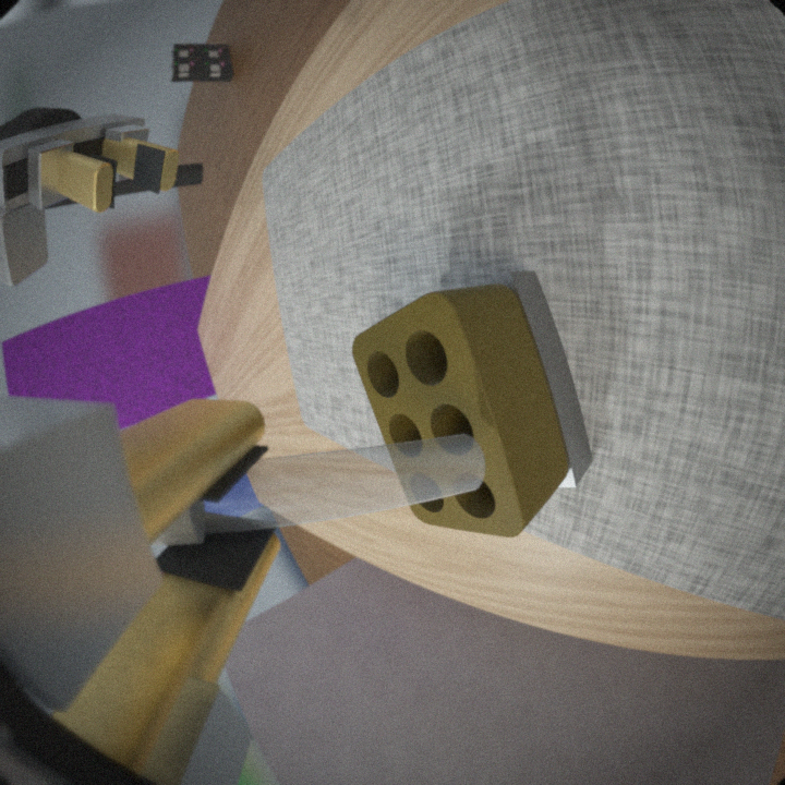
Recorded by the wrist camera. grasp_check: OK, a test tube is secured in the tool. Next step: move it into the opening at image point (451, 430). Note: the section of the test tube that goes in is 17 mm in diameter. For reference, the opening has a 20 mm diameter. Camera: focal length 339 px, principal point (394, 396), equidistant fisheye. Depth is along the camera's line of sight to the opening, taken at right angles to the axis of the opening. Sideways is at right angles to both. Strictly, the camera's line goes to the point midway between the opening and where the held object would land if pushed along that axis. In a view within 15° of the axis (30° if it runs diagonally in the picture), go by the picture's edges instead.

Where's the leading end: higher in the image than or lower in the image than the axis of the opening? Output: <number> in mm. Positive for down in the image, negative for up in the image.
11.9
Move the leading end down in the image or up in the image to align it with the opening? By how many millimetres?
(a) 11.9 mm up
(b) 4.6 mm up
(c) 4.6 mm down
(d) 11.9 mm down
a
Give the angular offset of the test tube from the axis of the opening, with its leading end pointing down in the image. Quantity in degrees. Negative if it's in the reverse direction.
20
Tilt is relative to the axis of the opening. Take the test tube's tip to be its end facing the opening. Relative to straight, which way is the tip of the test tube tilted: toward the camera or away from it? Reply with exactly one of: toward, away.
toward
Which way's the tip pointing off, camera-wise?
Toward the camera.
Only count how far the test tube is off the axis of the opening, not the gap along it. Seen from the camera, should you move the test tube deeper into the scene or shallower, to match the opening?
Deeper
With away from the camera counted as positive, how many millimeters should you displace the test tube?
13.5 mm
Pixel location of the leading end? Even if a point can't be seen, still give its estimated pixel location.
(469, 461)
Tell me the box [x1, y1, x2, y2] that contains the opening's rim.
[430, 403, 473, 455]
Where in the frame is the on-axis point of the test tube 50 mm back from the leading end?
(298, 489)
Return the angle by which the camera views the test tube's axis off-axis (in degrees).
56°
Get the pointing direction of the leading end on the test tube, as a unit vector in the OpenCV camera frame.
[0.92, -0.06, 0.39]
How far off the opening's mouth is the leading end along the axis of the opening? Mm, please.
13.2 mm
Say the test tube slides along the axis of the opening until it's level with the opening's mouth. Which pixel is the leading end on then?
(493, 443)
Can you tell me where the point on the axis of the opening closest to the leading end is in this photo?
(425, 445)
